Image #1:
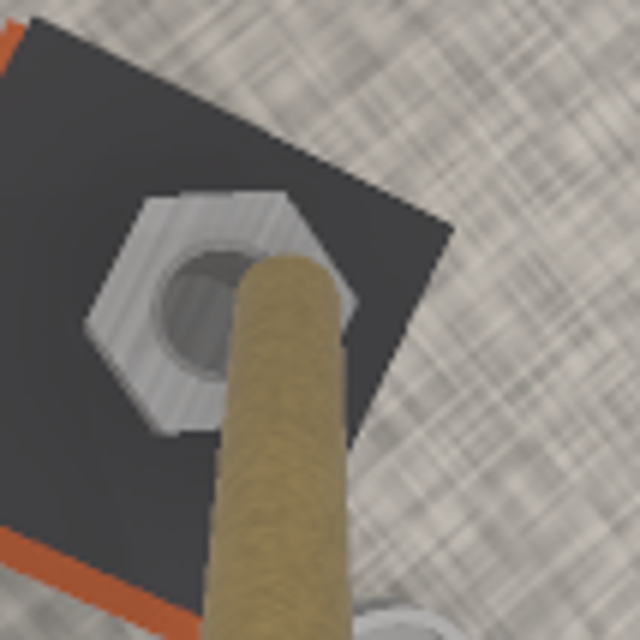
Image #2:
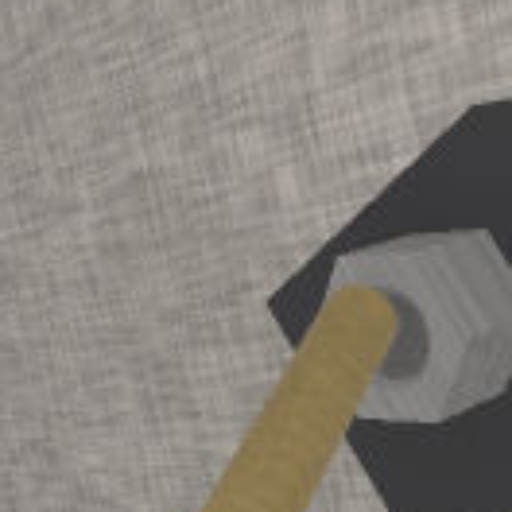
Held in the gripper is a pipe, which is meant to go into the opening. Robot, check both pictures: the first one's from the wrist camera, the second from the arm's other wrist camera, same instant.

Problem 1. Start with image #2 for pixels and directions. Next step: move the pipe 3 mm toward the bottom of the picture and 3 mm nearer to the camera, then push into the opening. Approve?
Not yet. That move goes the wrong way. Swing the pipe's tail end 24 degrees toward the top of the picture and 12 degrees further from the camera, pivoting on its tip. Shift the pipe 3 mm toward the bottom of the picture and 3 mm further from the camera. Then guide it straight in.
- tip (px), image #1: [288, 303]
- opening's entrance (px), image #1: [224, 310]
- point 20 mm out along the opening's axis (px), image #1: [252, 293]
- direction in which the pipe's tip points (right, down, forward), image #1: [-0.06, -0.37, 0.93]
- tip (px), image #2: [360, 318]
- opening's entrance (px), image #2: [386, 338]
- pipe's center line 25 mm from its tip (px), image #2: [276, 470]
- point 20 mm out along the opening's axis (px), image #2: [259, 385]
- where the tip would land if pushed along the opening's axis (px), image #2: [398, 305]
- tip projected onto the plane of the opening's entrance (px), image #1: [277, 308]
